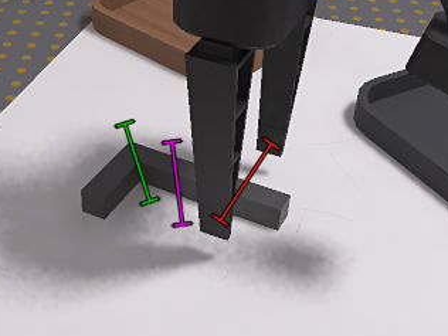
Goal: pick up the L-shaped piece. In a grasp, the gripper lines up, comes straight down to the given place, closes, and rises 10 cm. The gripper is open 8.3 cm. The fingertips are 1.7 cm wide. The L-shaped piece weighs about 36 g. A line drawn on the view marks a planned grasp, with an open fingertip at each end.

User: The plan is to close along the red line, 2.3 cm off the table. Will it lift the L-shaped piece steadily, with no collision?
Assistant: No.
